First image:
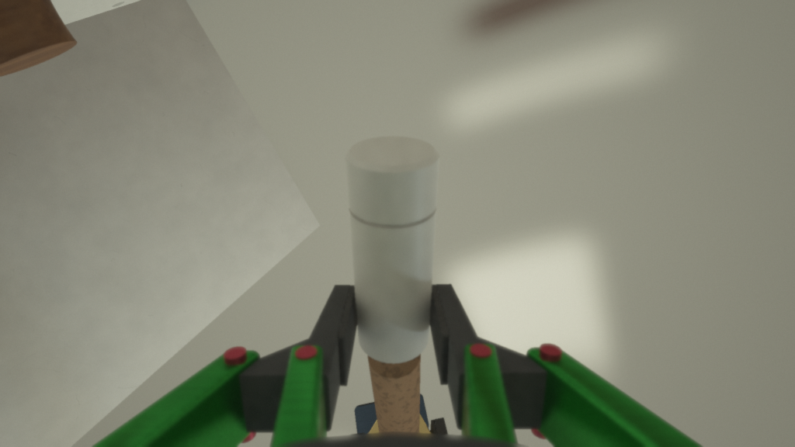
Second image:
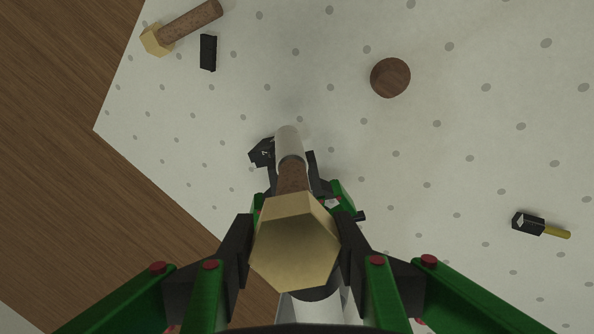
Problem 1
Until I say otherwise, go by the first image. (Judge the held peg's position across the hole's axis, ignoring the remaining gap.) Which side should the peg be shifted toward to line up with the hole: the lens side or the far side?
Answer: the lens side

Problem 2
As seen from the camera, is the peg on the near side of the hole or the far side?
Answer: far

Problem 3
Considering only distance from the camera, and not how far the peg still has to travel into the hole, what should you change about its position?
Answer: Move it closer to the camera

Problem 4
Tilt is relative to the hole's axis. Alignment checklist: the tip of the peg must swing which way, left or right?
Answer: right

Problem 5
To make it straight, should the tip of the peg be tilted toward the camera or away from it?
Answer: The tip should be tilted 10.9° away from the camera.
